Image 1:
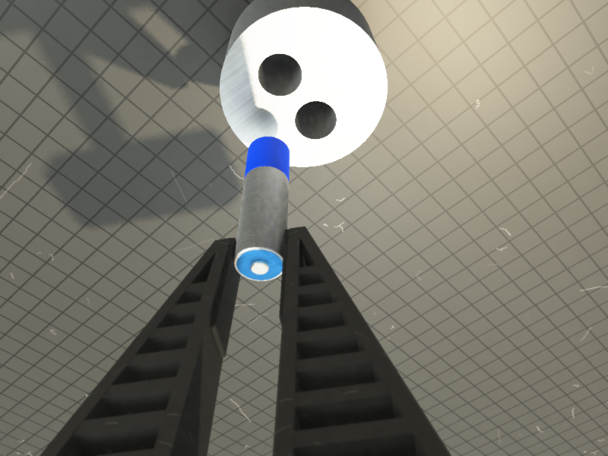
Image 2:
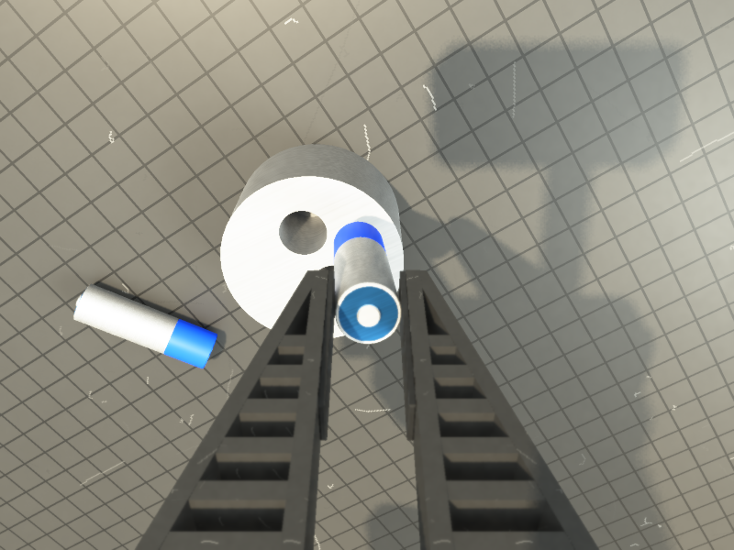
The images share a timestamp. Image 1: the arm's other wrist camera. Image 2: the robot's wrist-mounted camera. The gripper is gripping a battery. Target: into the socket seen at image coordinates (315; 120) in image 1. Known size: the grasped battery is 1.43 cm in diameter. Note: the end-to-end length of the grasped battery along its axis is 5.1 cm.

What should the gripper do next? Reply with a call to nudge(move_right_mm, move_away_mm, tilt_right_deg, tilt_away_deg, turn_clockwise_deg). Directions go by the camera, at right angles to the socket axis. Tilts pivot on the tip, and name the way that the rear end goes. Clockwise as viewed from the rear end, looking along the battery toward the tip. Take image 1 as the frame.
nudge(16.4, -5.2, 2, -9, 0)
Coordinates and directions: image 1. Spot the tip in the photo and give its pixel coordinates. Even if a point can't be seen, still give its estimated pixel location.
(268, 152)
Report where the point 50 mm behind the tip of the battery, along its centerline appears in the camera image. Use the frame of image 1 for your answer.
(259, 265)
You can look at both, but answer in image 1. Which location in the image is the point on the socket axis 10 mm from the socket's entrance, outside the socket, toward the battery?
(317, 133)
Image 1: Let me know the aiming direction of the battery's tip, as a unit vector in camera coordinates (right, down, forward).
[0.01, -0.72, 0.70]
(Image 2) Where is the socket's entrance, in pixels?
(303, 233)
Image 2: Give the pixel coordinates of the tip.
(358, 245)
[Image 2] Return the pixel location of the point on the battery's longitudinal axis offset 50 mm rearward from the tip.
(368, 314)
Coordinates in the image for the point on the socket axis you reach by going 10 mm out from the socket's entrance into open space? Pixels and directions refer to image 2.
(300, 247)
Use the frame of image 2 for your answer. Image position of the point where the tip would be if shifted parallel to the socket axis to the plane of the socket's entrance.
(358, 226)
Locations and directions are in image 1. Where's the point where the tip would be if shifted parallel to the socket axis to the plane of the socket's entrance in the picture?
(269, 134)
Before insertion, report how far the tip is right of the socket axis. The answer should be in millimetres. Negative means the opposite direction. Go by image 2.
17
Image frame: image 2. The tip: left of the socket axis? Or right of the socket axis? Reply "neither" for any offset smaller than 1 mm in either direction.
Right
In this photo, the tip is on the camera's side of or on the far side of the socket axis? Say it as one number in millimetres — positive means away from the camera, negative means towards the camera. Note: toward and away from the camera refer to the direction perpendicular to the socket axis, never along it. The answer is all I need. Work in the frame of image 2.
-5
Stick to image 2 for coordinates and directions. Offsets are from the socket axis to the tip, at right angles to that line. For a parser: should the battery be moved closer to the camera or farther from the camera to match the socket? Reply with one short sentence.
It should be moved farther from the camera.
